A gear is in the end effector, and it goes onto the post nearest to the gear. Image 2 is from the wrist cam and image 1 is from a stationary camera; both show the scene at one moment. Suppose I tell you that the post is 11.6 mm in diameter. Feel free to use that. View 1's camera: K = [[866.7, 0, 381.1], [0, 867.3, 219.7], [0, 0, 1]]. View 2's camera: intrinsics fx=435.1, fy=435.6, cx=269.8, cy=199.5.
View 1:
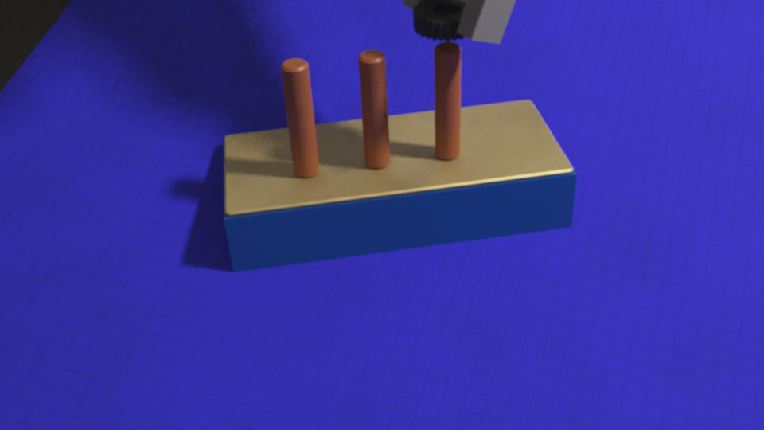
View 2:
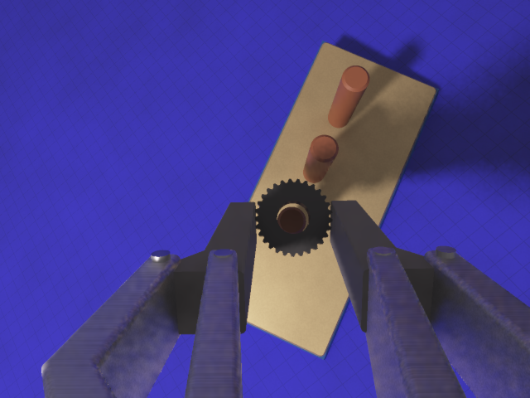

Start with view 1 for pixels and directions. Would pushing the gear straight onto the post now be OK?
Yes. It's lined up and straight, so slide it straight on.
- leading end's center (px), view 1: [447, 26]
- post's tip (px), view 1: [447, 46]
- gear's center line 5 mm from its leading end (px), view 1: [447, 15]
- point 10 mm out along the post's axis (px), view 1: [447, 24]
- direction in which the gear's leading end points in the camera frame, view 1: [0.05, 0.81, 0.59]
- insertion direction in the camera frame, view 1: [0.05, 0.80, 0.59]
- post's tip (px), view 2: [291, 220]
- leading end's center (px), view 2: [292, 219]
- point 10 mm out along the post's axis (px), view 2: [292, 218]
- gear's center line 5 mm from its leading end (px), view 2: [293, 217]
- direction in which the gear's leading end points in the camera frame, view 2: [0.02, 0.12, 0.99]
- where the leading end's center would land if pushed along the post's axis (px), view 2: [292, 220]
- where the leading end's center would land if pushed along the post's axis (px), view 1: [447, 46]
